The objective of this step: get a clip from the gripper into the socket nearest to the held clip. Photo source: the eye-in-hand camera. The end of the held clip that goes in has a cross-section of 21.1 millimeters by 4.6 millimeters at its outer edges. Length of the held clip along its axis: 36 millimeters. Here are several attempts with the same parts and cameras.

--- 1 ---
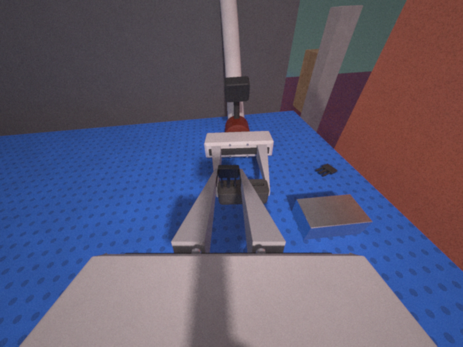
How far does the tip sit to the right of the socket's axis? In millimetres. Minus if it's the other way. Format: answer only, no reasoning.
0

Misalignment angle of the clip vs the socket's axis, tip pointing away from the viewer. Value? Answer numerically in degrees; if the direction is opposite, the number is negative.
0.0
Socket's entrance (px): (228, 185)
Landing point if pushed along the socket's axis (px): (228, 188)
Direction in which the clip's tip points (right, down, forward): [0.00, 0.73, 0.69]

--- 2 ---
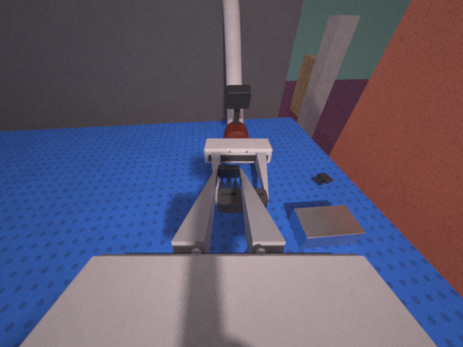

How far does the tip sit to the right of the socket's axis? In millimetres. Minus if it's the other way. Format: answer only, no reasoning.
0

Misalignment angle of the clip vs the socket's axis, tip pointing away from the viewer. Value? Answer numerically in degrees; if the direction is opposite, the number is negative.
0.0
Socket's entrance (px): (228, 193)
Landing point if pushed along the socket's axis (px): (228, 193)
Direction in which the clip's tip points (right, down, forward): [0.00, 0.73, 0.69]

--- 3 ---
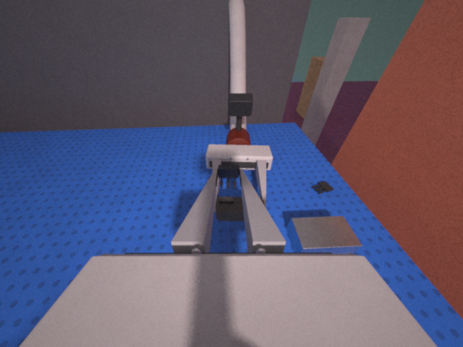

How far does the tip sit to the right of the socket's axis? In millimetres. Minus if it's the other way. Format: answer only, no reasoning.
2

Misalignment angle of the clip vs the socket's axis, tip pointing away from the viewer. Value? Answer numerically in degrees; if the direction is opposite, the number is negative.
-0.3
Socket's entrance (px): (226, 202)
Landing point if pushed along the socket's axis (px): (227, 199)
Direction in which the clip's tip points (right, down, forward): [-0.04, 0.73, 0.68]

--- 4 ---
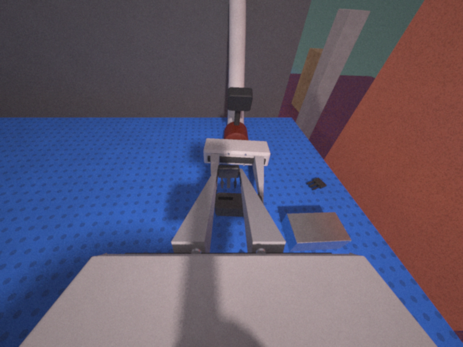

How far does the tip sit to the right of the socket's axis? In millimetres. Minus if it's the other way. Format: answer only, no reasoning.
3

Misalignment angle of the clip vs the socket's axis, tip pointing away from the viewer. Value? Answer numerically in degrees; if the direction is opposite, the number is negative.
-3.0
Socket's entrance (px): (225, 198)
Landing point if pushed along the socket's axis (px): (227, 199)
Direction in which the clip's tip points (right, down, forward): [0.00, 0.73, 0.69]

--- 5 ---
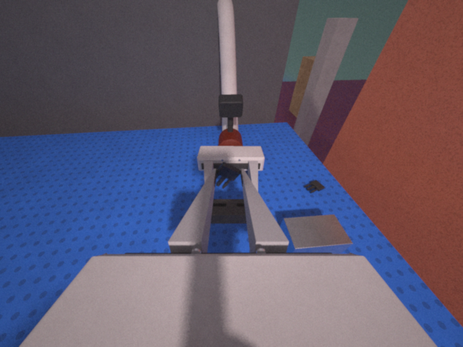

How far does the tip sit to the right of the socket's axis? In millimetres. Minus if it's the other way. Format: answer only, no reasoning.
1

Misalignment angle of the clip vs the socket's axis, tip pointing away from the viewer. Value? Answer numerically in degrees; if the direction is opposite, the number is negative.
4.1
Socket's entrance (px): (218, 204)
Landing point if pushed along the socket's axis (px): (218, 200)
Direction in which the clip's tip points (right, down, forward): [-0.53, 0.61, 0.58]

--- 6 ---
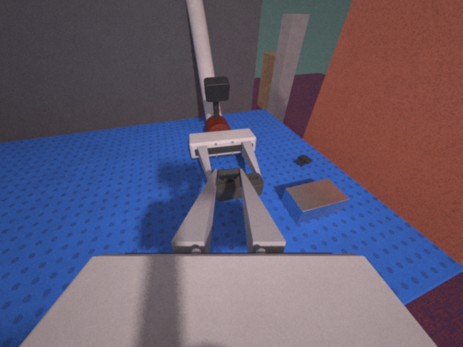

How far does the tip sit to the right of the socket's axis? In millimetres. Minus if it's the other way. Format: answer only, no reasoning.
6

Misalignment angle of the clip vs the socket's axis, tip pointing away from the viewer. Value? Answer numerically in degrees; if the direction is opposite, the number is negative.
33.5
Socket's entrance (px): (225, 181)
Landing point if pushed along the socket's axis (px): (229, 180)
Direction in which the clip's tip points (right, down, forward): [0.04, 0.23, 0.97]
